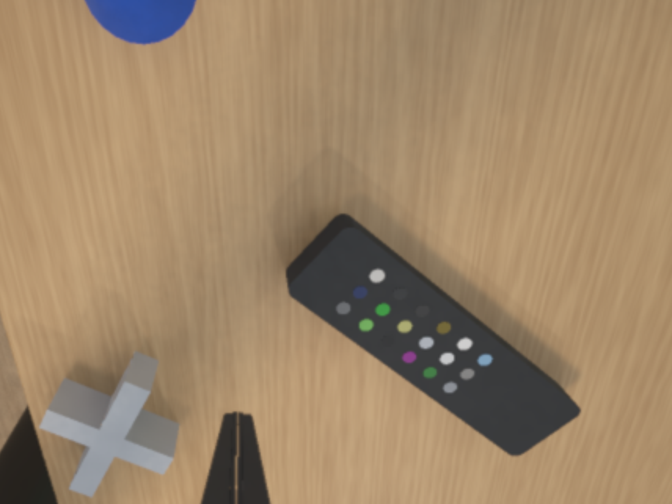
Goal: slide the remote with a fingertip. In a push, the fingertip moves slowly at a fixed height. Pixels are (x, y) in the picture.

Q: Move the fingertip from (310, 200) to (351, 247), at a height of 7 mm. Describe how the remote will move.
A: It slides along with almost no turn.
